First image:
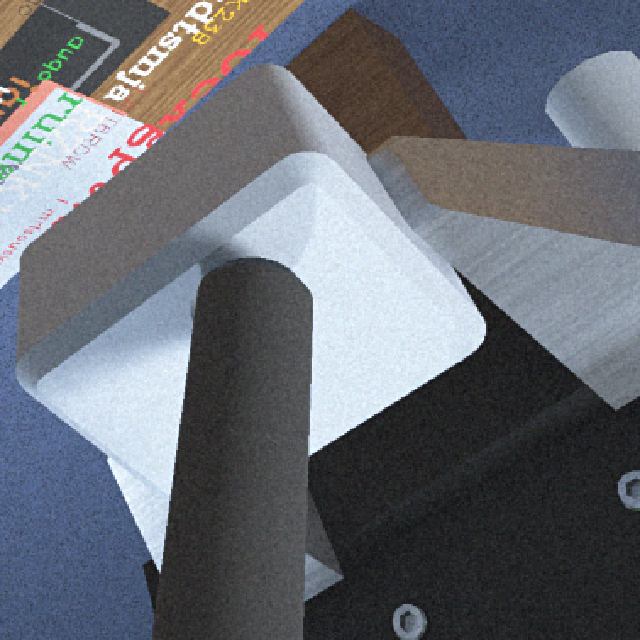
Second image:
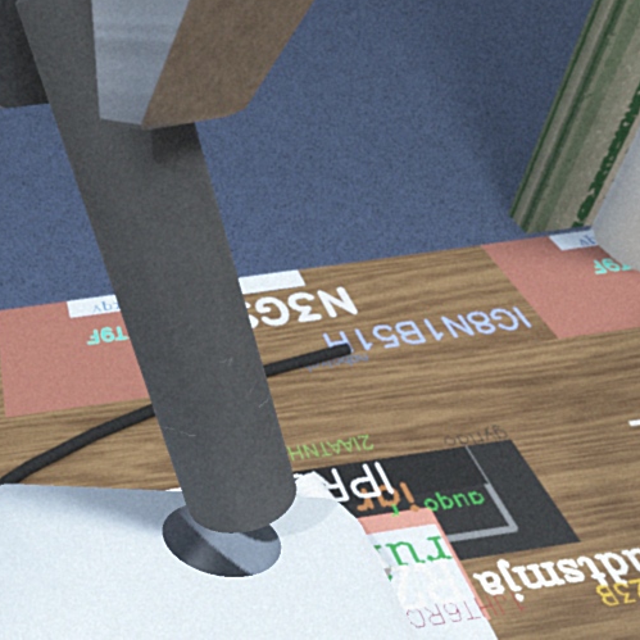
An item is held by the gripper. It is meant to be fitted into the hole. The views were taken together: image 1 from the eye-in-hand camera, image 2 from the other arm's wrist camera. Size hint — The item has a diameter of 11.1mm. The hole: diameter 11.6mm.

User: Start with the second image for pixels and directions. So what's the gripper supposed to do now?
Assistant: Swing the item's rear end 18 deg to the right and 7 deg away from the viewer, pivoting on its tip. Move the item 1 mm to the left and 3 mm toward the viewer. Then push it straight in.
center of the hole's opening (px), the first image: (247, 304)
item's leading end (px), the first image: (254, 300)
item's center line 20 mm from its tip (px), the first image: (238, 491)
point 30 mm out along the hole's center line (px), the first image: (316, 550)
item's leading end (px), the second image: (240, 493)
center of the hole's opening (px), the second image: (220, 536)
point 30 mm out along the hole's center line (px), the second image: (248, 247)
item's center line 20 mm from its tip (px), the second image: (187, 321)
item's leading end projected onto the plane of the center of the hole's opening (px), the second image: (237, 522)
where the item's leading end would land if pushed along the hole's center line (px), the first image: (248, 278)

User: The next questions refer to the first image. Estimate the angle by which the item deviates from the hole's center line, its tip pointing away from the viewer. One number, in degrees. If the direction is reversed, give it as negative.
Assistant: -11

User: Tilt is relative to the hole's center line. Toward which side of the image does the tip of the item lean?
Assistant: Right

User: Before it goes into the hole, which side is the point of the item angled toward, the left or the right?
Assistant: It's angled toward the right.
